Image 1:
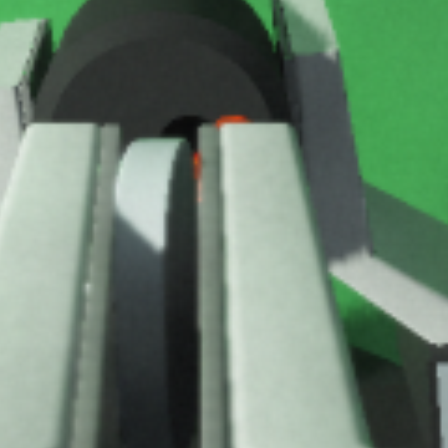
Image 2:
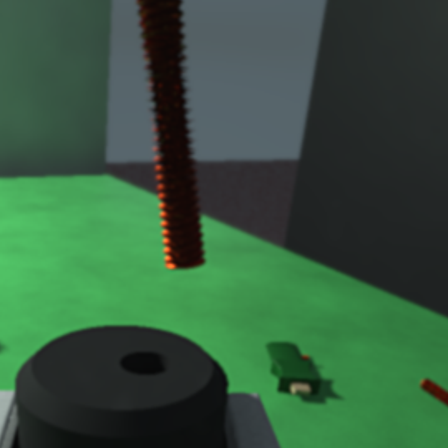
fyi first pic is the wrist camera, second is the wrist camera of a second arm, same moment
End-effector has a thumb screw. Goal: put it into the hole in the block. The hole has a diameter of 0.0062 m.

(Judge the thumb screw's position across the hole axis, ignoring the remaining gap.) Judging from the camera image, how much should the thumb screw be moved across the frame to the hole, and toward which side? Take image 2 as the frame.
4.3 mm toward the left
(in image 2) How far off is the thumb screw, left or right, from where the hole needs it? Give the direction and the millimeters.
4.3 mm right
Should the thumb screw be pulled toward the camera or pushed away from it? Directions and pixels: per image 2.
pulled
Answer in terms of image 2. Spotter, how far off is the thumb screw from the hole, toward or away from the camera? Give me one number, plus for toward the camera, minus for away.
-3.9 mm
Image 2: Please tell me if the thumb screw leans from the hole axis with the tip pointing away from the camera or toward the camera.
toward
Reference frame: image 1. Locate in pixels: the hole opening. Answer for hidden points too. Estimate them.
(190, 146)
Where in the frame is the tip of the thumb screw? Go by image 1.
(236, 141)
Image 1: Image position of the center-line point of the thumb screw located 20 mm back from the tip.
(202, 210)
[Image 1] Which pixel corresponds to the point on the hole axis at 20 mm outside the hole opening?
(189, 223)
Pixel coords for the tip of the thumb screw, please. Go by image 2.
(185, 264)
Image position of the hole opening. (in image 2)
(145, 362)
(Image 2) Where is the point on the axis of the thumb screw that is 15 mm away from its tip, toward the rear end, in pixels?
(172, 130)
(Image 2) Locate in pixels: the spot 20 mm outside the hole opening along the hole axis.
(150, 195)
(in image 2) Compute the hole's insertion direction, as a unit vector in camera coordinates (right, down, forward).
[-0.03, 0.91, 0.42]
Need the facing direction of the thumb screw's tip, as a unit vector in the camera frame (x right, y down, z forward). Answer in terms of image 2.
[0.11, 0.93, 0.35]
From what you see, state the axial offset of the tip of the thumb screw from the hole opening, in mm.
11.2
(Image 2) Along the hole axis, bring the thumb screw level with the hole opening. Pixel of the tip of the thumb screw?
(180, 350)
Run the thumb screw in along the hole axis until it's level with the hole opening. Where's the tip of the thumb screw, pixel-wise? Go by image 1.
(232, 104)
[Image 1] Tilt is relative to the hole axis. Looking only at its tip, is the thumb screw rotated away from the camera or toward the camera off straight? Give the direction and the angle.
Away from the camera, 3.9°
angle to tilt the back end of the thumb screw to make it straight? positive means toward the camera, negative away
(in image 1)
-3.9°
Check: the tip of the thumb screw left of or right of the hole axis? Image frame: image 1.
right
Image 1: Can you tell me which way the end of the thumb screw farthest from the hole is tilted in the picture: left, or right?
Left
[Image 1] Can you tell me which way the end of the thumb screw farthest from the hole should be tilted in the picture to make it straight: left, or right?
Right
